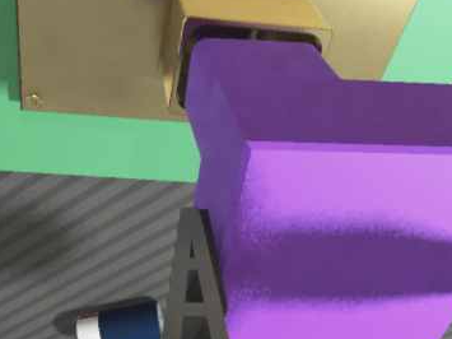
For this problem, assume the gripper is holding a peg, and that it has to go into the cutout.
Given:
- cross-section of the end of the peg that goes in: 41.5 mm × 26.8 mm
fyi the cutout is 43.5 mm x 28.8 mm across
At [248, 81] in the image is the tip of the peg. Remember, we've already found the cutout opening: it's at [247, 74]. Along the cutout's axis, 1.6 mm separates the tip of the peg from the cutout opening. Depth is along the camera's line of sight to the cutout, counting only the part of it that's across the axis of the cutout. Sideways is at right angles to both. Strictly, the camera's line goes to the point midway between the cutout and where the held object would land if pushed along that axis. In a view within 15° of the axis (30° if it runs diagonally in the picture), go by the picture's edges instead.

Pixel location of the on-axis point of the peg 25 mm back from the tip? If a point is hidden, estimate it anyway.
[267, 115]
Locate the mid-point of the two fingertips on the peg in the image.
[334, 223]
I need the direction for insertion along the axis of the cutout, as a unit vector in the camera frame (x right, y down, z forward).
[-0.05, -0.73, 0.68]
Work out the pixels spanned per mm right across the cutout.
3.1
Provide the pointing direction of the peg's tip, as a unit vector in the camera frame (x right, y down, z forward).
[-0.08, -0.67, 0.74]
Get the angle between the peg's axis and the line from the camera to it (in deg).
28°
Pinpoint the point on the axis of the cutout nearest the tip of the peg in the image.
[248, 76]
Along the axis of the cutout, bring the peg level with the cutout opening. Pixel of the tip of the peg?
[248, 78]
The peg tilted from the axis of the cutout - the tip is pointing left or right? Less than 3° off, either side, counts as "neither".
Left
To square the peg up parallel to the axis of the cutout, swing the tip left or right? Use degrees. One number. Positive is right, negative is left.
4
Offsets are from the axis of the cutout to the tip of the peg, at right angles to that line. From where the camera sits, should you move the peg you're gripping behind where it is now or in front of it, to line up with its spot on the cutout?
In front
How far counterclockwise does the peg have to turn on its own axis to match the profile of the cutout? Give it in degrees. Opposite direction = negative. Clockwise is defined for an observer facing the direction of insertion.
-2
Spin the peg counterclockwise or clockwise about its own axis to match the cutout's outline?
Clockwise
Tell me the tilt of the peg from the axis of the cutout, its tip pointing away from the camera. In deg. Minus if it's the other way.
3
